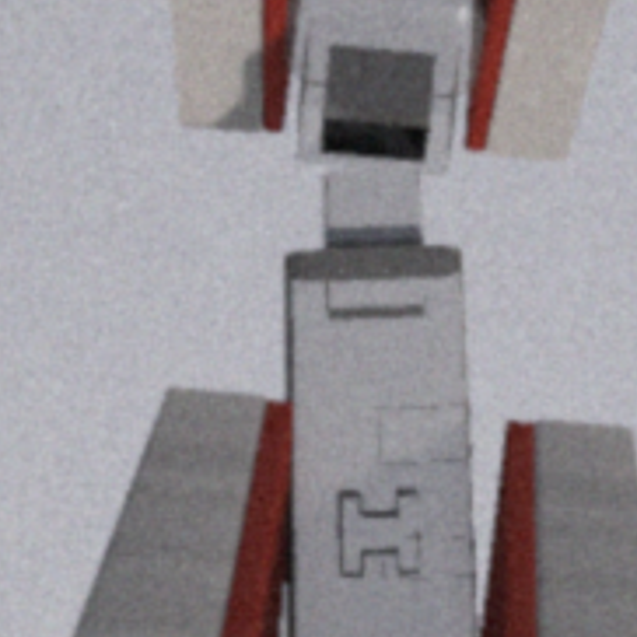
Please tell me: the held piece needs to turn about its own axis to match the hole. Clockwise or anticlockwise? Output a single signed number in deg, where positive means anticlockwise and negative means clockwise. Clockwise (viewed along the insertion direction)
-5

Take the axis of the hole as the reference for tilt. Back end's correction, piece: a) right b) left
b

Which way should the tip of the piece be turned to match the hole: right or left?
Right

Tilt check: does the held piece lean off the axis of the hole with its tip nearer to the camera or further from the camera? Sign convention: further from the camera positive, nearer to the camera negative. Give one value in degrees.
-14

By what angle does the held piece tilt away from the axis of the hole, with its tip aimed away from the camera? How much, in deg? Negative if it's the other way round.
-14

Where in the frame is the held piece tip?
(372, 176)

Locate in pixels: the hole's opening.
(374, 140)

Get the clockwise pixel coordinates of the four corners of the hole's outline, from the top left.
(321, 117), (430, 127), (425, 163), (319, 153)

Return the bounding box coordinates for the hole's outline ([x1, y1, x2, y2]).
[319, 117, 430, 163]

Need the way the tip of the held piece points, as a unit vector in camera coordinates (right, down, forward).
[-0.04, -0.94, 0.33]

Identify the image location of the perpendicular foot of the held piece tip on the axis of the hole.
(370, 176)

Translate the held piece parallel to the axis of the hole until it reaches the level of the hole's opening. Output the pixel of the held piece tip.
(376, 140)
